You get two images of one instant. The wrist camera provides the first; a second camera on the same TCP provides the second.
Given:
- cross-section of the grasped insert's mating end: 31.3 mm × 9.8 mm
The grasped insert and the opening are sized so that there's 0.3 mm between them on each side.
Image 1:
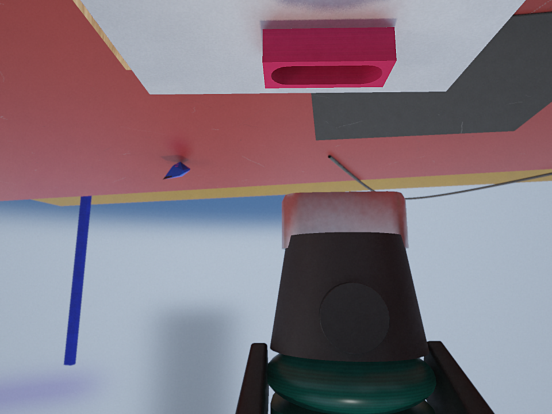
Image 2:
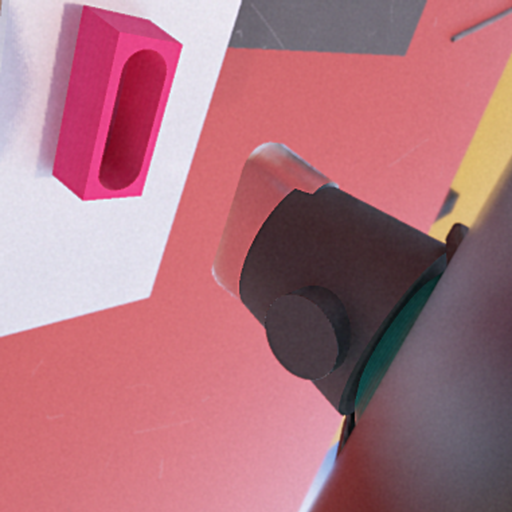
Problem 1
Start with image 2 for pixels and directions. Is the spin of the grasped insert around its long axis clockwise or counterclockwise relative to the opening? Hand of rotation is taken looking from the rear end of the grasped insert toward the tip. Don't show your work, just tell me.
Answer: counterclockwise

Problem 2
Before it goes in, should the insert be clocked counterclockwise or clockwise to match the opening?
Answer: clockwise

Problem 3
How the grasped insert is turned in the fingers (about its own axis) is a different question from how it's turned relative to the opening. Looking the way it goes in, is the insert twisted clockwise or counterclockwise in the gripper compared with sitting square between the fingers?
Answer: It's twisted counterclockwise in the gripper.

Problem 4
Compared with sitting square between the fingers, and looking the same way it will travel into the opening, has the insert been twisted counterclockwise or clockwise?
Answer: counterclockwise

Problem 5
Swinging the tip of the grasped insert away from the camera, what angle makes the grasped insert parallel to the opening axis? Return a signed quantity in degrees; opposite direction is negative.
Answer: 0

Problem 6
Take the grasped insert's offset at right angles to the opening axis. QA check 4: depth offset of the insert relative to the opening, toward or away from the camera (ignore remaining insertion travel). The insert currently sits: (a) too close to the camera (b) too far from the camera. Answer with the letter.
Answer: a

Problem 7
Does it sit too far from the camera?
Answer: No.
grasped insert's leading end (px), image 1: (342, 195)
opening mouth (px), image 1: (326, 75)
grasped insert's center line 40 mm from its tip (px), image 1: (347, 360)
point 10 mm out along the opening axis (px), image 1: (327, 108)
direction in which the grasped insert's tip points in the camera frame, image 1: [0.00, -0.98, 0.19]
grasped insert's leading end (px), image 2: (245, 214)
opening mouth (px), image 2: (132, 124)
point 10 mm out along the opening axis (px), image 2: (165, 150)
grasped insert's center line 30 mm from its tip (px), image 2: (367, 311)
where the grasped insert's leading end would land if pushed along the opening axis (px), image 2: (115, 110)
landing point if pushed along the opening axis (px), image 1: (338, 66)
